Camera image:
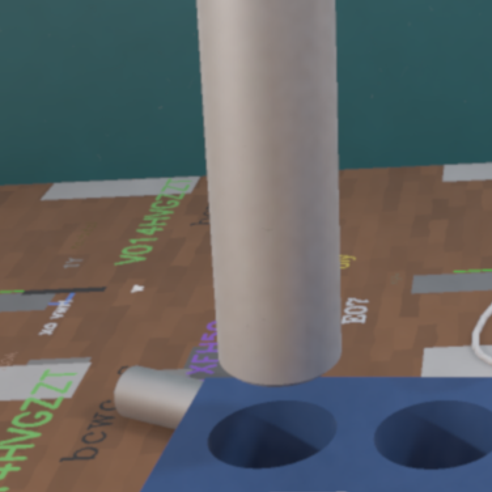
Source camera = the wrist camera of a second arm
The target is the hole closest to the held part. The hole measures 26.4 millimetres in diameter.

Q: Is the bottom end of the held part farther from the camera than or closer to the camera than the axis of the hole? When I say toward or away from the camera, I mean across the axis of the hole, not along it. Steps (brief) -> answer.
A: Tip at [280, 358], hole at [272, 433]
Gap along the axis ≈ 15.3 mm
Pushed straight in, it lands at [288, 424]
Its miss has a component of 6.3 px farther from the camera
Scale that way ≈ 2.48 px/mm
Offset = 6.3 / 2.48 = 2.5 mm
Final answer: farther
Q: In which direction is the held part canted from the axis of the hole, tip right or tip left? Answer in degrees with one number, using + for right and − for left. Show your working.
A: Tip at [280, 358]
50 mm back along its center line: [271, 127]
If it were straight, that would be at [251, 124]
The difference has a component of 18.8 px right
At about 5.39 px/mm, that's 18.8 / 5.39 = 3.5 mm
Its upper end leans asin(3.5 / 50) = 4° that way, so its tip points left
Final answer: -4
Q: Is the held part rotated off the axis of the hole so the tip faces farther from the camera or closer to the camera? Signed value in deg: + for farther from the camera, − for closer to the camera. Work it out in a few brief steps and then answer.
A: If it were straight, the held part would be seen about 63° from end-on
It's seen about 59° from end-on
Its upper end leans 63 - 59 = 4° closer to the camera, so its tip points farther from the camera
Final answer: 4
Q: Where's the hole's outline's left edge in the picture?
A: [207, 443]
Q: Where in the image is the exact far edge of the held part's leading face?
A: [277, 332]
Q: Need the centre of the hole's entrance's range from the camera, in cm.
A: 28.3 cm
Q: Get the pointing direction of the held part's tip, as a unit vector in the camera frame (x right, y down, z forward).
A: [-0.03, 0.92, 0.40]
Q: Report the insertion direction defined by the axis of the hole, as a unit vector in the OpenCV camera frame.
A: [0.05, 0.93, 0.36]
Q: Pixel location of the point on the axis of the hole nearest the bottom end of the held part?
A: [264, 367]
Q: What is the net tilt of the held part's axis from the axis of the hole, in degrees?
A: 5°
